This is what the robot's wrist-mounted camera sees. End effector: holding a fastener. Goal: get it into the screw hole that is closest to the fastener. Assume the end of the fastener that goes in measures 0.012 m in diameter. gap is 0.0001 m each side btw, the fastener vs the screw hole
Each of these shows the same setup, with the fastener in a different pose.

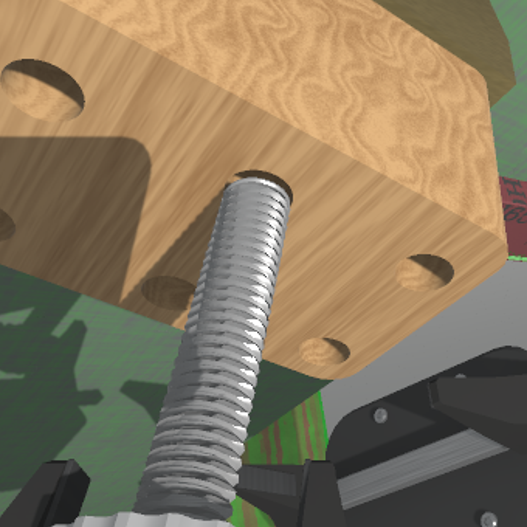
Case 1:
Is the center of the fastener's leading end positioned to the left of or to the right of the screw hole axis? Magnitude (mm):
0.0 mm

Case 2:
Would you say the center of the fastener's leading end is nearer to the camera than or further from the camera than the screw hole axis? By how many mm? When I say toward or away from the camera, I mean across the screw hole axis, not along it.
0.0 mm

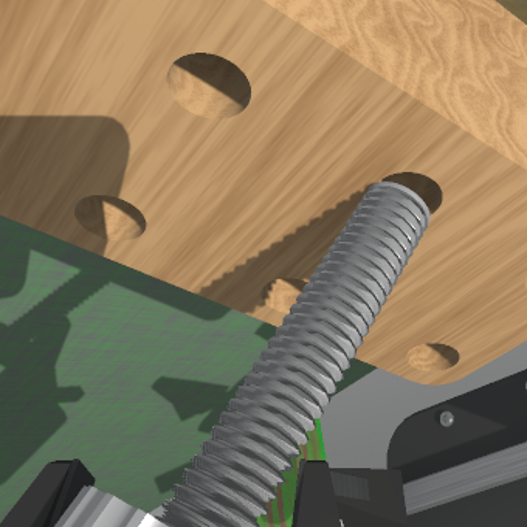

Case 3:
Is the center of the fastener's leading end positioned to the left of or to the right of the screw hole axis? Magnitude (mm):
left, 1.3 mm

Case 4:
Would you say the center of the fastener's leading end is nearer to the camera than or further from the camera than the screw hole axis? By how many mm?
nearer, 0.7 mm

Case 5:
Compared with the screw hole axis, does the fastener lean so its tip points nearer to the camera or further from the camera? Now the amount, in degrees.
nearer, 4.8 degrees

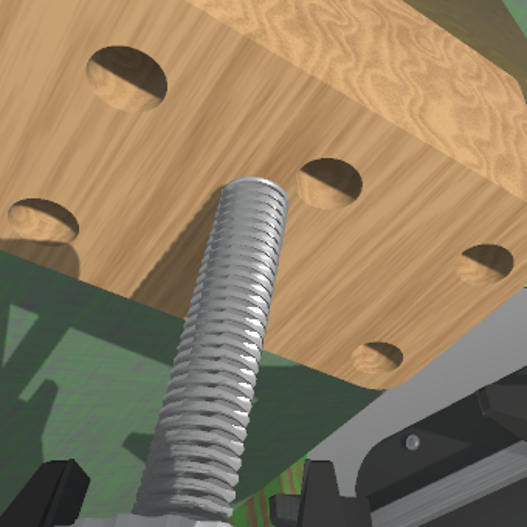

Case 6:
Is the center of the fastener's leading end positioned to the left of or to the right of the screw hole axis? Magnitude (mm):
left, 12.3 mm

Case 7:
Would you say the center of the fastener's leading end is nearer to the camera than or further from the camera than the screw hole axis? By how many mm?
further, 2.9 mm

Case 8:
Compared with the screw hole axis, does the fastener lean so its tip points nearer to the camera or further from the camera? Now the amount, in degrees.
nearer, 5.8 degrees

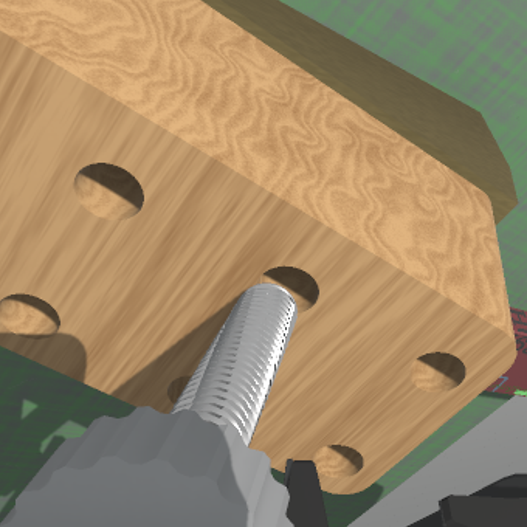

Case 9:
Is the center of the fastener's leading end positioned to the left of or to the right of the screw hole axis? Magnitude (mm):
left, 2.8 mm

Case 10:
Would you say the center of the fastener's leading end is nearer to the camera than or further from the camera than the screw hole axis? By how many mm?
further, 4.0 mm

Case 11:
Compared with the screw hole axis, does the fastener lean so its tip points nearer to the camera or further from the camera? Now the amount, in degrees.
further, 18.1 degrees

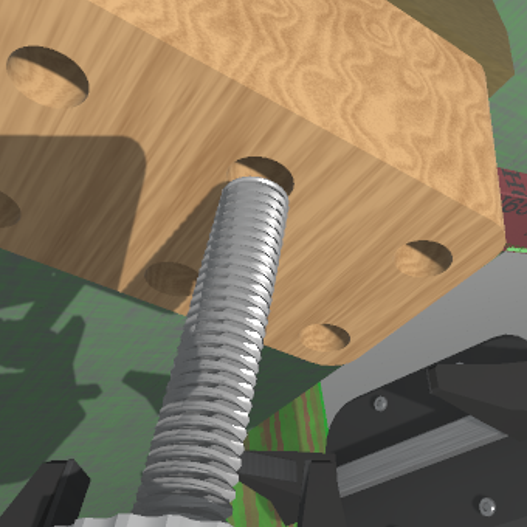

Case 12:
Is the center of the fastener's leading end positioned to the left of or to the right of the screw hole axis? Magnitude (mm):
0.0 mm

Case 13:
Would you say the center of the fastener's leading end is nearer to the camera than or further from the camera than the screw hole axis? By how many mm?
0.0 mm

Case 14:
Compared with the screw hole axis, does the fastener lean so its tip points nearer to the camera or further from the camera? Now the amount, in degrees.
0.0 degrees
